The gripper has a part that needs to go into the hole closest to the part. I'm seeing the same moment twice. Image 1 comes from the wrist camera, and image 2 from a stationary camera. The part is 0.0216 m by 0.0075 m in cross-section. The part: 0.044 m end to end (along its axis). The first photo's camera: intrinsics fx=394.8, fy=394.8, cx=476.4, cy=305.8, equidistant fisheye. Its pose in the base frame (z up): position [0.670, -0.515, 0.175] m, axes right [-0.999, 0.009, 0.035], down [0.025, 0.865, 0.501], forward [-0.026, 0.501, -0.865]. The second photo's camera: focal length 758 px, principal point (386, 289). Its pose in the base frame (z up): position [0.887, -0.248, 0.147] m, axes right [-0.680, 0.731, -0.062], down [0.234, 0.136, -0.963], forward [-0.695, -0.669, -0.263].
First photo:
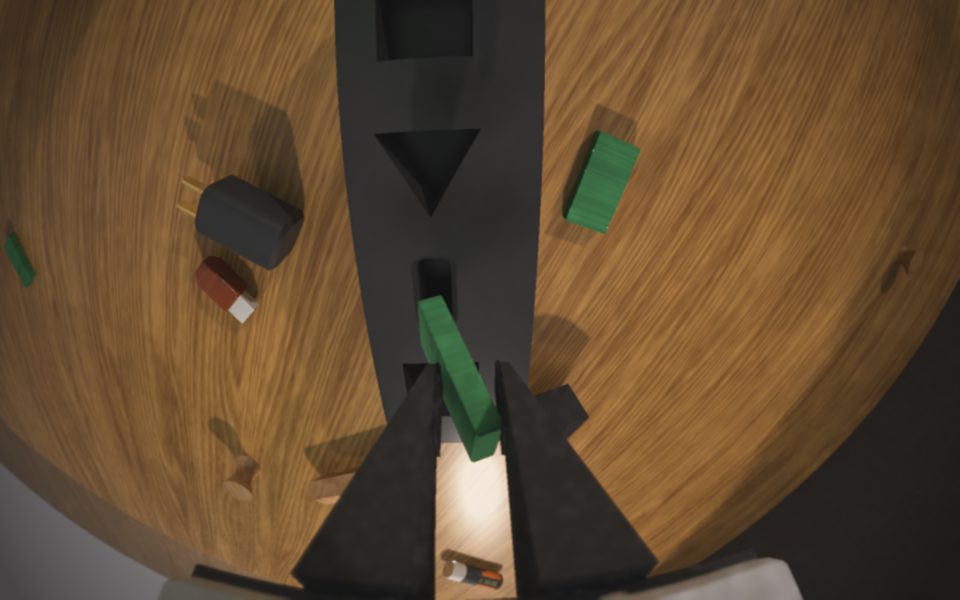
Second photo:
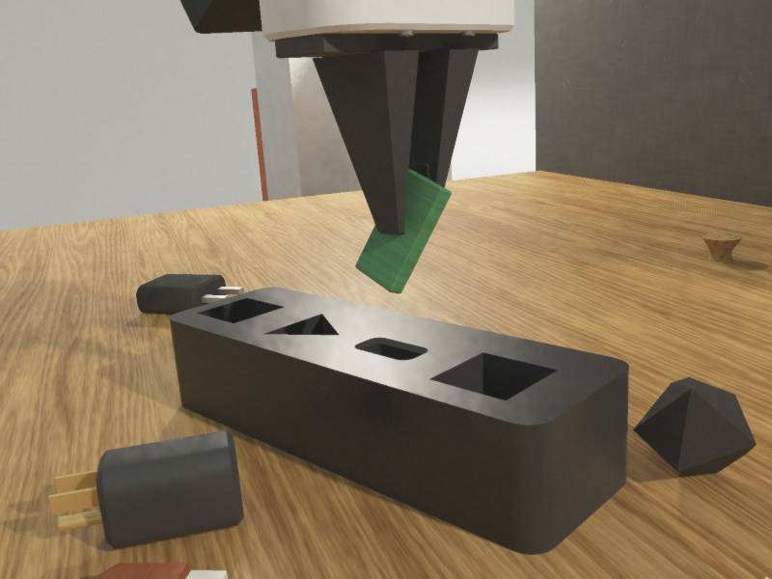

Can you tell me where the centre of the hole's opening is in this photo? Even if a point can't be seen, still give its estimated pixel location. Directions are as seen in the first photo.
(435, 293)

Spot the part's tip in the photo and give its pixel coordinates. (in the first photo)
(429, 319)

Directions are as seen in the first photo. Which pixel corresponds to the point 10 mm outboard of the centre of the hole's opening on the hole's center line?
(433, 306)

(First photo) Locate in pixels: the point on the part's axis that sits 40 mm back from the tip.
(481, 433)

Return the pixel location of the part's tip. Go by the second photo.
(377, 280)

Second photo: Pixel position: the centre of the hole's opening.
(390, 348)

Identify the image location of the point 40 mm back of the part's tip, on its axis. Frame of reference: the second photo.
(422, 188)

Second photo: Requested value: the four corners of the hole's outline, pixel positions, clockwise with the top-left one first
(356, 346), (377, 338), (426, 350), (405, 359)

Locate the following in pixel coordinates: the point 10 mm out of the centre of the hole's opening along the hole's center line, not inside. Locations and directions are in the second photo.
(389, 324)

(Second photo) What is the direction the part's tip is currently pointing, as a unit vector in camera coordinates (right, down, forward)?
[-0.44, 0.87, 0.21]

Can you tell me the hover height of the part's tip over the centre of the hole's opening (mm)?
27.0 mm

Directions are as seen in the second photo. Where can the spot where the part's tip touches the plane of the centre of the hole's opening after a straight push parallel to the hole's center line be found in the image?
(381, 345)

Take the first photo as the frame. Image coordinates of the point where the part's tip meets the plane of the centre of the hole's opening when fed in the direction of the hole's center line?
(434, 280)

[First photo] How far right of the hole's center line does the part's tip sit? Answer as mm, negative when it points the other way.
-0.7

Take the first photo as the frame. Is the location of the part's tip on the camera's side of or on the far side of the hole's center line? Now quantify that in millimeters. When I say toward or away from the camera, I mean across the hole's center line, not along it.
Camera's side, 5.1 mm

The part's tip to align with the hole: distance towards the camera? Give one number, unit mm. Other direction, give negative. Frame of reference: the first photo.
-5.1

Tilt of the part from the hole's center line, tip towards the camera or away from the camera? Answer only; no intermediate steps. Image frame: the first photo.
Towards

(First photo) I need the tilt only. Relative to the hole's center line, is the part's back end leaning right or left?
Right

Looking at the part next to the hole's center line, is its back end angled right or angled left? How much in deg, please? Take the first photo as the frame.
Right, 24 deg

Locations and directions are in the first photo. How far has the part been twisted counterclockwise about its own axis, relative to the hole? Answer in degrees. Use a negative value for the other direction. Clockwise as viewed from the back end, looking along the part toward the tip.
0
